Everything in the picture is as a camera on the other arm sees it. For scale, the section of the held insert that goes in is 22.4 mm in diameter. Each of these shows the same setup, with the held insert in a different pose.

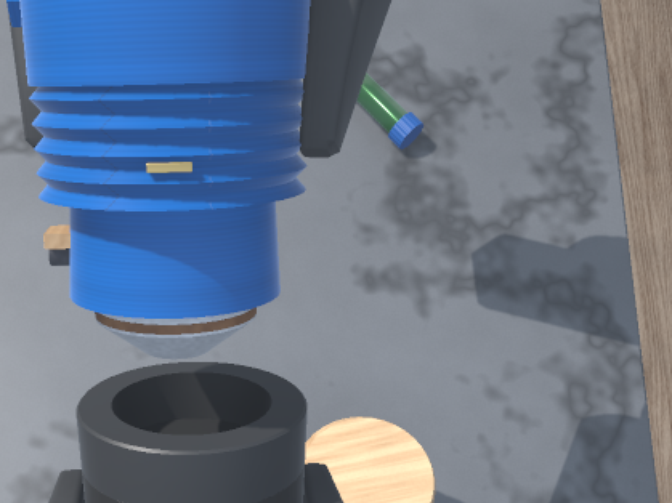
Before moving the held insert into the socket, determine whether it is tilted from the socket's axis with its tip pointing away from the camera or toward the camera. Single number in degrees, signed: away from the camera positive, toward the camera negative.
-2
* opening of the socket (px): (191, 401)
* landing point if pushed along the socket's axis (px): (179, 412)

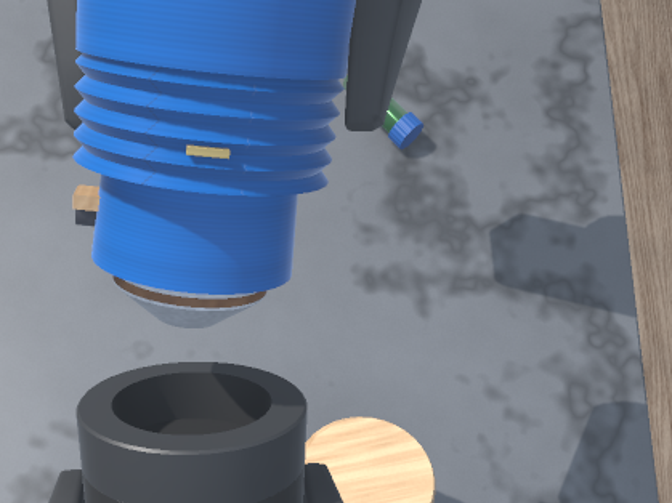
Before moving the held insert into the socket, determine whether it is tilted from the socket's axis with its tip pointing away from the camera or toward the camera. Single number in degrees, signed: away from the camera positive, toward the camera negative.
2
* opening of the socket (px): (191, 401)
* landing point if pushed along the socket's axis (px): (188, 392)

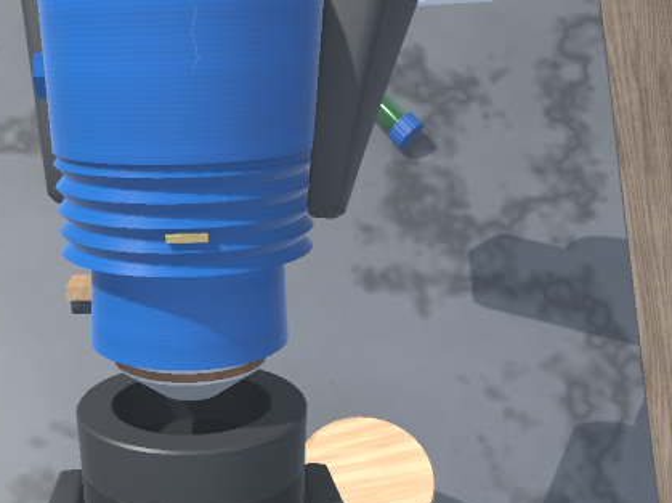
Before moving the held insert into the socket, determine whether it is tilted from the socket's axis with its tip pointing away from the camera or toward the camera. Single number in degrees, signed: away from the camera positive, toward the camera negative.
0
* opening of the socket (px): (191, 401)
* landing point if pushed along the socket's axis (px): (191, 401)

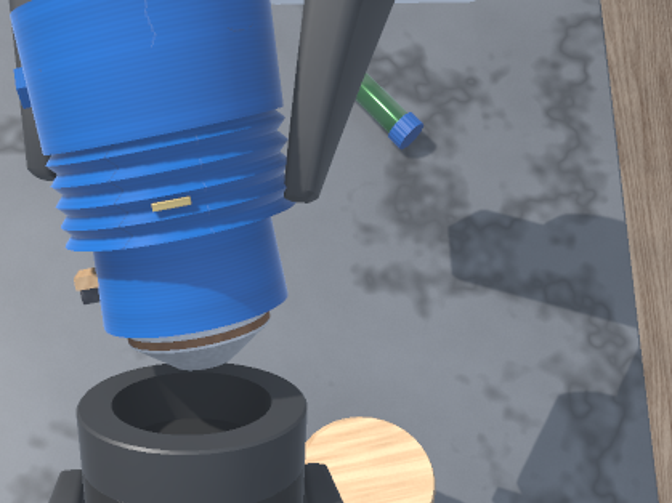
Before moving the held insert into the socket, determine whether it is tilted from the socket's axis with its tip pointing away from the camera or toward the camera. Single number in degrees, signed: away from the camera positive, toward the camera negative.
-4
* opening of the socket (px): (191, 401)
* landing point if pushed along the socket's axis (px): (205, 380)

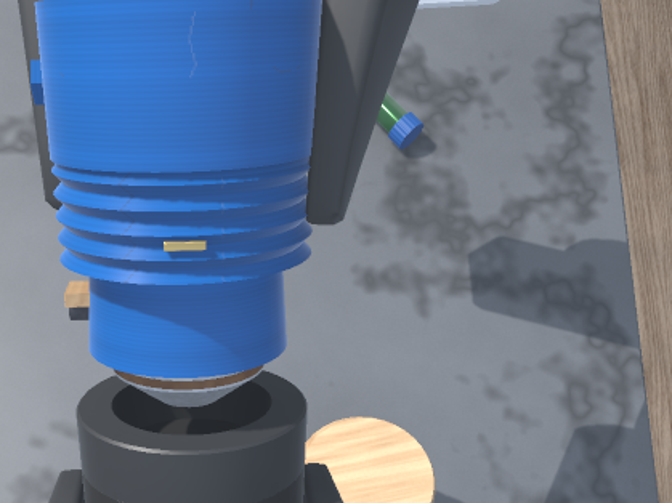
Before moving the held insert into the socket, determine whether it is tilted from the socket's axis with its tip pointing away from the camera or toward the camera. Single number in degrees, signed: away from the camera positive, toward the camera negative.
0
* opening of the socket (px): (191, 401)
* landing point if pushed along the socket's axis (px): (189, 403)

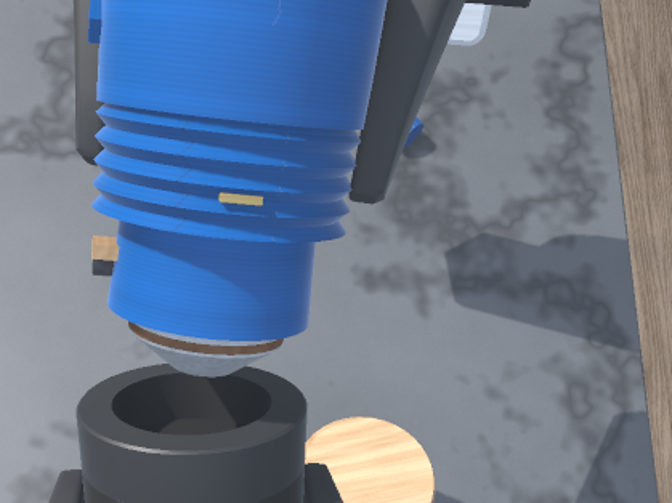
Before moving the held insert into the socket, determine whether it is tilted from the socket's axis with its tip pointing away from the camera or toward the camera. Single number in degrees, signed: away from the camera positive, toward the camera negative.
-2
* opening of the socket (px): (191, 401)
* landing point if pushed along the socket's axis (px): (202, 403)

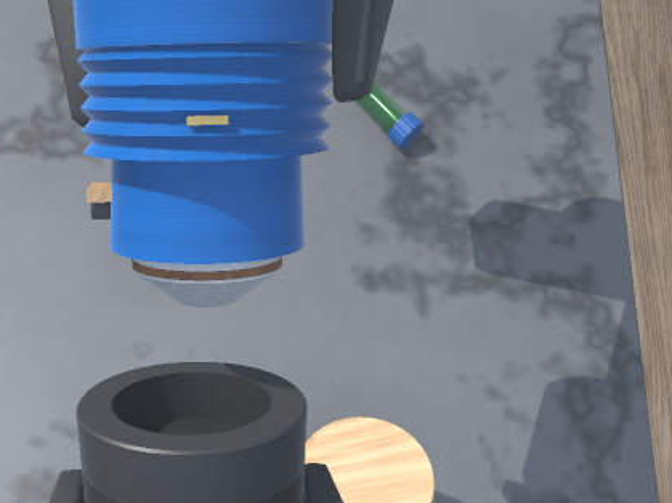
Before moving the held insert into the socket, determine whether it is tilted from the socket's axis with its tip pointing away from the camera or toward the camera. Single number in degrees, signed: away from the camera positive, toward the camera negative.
-2
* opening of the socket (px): (191, 401)
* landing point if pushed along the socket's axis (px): (208, 381)

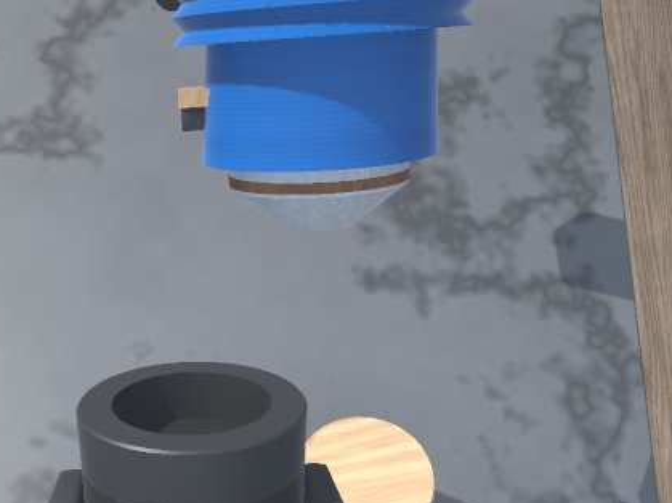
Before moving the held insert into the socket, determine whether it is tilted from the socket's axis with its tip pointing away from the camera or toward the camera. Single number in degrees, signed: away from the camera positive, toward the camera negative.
-1
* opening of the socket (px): (191, 401)
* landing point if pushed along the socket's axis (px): (308, 416)
